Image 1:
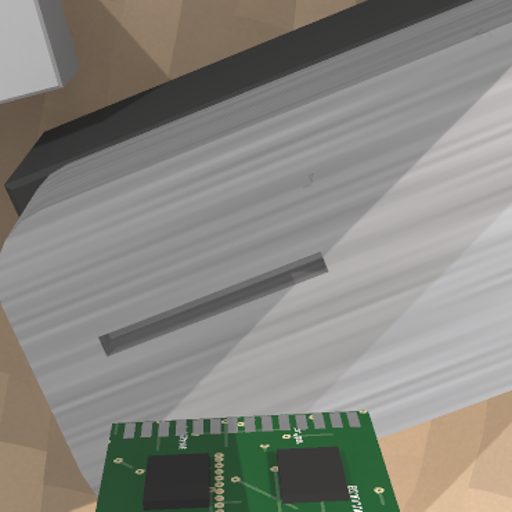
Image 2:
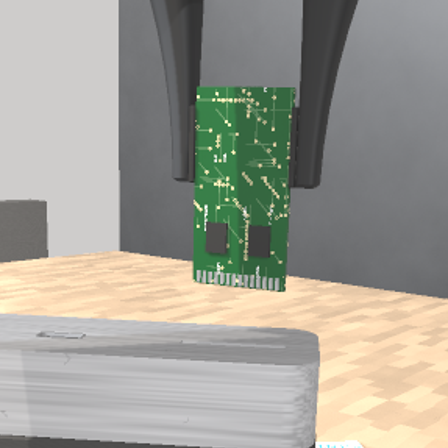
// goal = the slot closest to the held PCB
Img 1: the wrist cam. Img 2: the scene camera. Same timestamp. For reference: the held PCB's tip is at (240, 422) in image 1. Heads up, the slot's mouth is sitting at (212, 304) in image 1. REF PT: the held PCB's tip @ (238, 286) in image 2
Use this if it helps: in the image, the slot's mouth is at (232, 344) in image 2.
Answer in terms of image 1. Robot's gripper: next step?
Turn the held PCB 18.8° counterclockwise, as seen from its rear end. Move the held PCB 0.29 cm left and 0.86 cm closer to the camera. Then push it straight in.
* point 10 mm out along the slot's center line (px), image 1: (212, 334)
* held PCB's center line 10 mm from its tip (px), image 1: (242, 466)
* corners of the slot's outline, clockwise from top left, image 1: (98, 337), (320, 251), (328, 271), (107, 356)
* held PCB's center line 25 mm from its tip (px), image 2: (240, 203)
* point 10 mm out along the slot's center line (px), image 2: (234, 311)
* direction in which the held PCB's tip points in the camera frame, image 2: [-0.04, 0.96, 0.26]
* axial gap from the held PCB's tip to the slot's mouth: 1.60 cm
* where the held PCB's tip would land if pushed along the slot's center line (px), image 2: (236, 337)
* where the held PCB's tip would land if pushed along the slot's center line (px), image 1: (236, 364)
